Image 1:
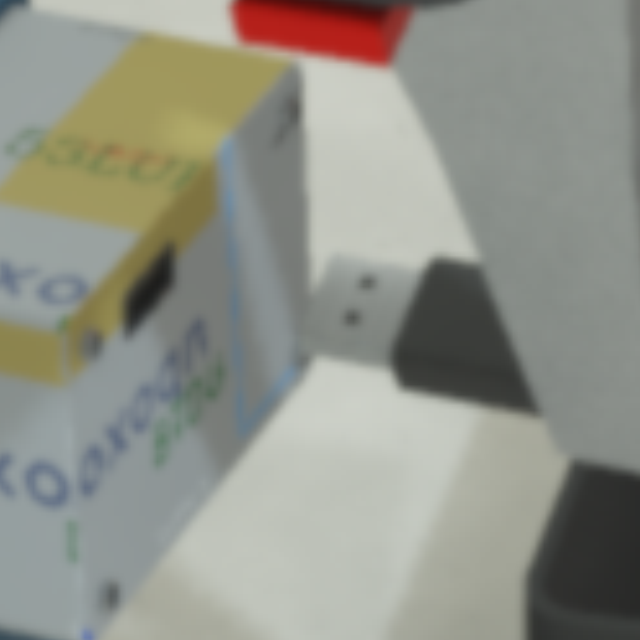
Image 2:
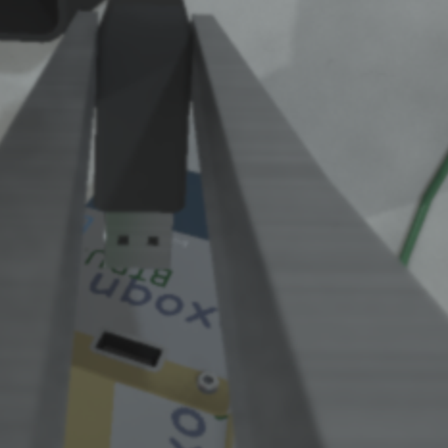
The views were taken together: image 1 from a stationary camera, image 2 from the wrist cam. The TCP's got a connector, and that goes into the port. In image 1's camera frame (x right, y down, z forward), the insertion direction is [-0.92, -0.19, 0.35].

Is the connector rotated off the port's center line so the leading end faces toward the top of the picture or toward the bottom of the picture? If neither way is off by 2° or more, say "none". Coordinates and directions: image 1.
none
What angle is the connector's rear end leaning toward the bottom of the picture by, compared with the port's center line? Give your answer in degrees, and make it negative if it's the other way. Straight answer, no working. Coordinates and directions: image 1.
-1.2
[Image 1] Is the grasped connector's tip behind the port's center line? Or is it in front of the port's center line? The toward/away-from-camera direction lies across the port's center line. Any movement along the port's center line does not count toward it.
In front
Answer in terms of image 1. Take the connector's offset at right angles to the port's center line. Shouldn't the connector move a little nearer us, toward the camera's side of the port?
No
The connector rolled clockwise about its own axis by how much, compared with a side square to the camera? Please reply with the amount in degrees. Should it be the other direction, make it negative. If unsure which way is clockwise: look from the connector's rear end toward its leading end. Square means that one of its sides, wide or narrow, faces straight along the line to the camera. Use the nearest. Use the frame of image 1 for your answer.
34.9
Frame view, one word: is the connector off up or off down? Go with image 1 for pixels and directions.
up
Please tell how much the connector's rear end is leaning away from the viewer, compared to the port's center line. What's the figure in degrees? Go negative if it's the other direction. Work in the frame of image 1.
2.1
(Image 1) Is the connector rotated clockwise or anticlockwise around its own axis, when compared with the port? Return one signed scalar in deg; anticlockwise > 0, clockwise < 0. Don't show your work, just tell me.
20.1
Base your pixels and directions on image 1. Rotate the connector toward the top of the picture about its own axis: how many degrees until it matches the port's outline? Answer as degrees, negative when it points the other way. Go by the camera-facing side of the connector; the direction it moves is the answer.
20.1
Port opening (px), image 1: [149, 290]
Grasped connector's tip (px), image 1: [316, 303]
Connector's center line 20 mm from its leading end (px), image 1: [479, 334]
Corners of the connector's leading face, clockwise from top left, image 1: [330, 251], [336, 275], [302, 355], [295, 331]
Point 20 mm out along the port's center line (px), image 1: [304, 323]
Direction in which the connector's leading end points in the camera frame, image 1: [-0.93, -0.17, 0.32]
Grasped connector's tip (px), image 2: [137, 261]
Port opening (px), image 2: [129, 348]
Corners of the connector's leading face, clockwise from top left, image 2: [104, 253], [169, 254], [170, 270], [103, 269]
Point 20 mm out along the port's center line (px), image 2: [136, 256]
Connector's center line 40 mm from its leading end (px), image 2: [144, 52]
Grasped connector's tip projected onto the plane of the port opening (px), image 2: [128, 367]
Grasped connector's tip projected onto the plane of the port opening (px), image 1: [141, 266]
